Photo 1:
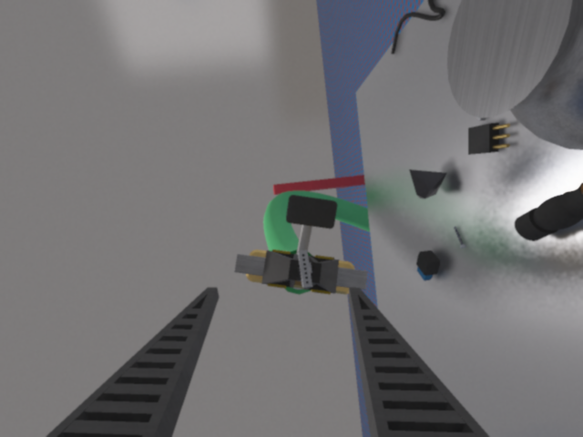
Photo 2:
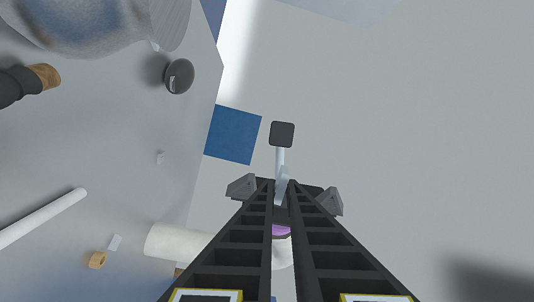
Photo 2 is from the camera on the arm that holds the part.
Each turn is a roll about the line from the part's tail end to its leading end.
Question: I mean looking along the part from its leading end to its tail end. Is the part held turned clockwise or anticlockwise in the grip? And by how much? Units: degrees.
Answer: 15 degrees anticlockwise
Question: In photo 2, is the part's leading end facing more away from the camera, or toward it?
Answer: Away
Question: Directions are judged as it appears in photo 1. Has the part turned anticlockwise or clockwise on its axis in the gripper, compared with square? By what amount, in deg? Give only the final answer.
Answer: 15 degrees anticlockwise
